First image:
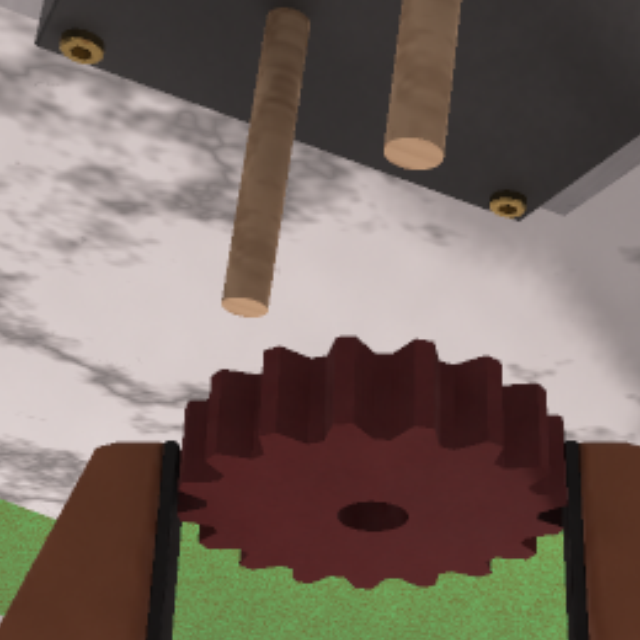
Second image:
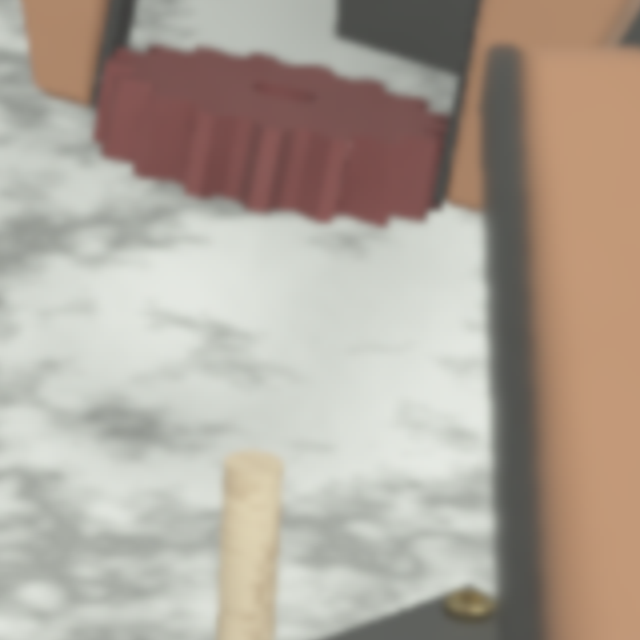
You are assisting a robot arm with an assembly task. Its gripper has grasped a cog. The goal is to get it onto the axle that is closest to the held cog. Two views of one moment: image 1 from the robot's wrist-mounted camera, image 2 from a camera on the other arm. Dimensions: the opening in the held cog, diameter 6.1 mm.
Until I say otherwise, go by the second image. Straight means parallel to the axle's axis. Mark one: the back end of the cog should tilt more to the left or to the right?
left
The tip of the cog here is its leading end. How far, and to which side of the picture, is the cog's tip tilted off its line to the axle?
8° to the left
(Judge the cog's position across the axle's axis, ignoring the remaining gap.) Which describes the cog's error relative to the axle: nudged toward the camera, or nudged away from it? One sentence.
It's nudged away from the camera.
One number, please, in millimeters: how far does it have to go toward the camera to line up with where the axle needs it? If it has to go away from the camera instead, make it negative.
+1 mm
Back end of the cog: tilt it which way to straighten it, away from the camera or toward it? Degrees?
Toward the camera, 6°
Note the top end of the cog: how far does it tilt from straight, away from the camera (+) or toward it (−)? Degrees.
6°
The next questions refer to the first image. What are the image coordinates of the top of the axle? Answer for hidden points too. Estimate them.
(413, 154)
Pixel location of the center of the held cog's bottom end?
(374, 437)
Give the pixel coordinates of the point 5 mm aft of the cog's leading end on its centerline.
(373, 489)
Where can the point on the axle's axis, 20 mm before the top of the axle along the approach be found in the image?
(390, 351)
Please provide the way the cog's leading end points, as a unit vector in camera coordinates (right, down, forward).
[0.00, -0.90, 0.43]
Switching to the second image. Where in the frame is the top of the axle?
(253, 462)
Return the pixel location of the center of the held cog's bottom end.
(267, 171)
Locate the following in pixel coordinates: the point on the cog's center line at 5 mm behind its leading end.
(277, 119)
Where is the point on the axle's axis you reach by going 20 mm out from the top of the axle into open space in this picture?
(262, 264)
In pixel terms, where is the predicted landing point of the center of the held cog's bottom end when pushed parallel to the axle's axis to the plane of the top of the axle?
(254, 457)
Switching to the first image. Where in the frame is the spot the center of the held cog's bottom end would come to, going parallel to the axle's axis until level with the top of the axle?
(409, 146)
